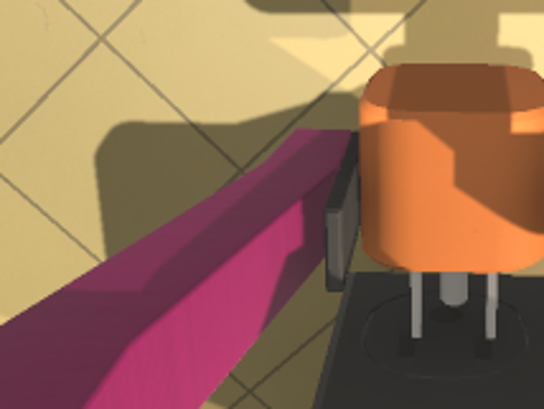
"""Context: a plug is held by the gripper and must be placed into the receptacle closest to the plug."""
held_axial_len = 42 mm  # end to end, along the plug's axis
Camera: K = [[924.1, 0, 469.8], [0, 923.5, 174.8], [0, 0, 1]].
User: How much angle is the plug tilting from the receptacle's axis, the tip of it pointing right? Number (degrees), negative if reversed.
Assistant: 0

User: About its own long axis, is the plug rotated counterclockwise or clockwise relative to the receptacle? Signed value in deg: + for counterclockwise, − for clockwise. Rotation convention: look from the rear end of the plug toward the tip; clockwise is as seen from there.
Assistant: 0

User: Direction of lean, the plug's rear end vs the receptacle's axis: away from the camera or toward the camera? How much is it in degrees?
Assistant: 0°

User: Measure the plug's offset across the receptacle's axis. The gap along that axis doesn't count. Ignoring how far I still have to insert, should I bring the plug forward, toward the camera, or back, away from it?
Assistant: I should bring it forward.

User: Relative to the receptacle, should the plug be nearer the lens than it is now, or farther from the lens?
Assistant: Nearer

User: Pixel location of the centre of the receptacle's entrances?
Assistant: (445, 331)

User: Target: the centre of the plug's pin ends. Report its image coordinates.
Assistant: (453, 316)

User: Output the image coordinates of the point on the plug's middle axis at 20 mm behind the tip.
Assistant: (455, 211)

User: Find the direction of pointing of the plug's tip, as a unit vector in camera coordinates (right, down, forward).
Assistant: [-0.02, 0.94, 0.33]

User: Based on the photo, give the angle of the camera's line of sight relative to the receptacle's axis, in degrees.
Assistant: 61

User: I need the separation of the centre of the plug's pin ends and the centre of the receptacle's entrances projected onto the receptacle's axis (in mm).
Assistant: 0.2

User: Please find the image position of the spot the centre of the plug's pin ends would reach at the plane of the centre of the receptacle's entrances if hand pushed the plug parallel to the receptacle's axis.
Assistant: (453, 317)

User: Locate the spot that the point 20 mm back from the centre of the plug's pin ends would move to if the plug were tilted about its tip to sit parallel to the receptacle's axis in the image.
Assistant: (456, 211)

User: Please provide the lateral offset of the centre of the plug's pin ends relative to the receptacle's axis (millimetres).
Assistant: 5.2
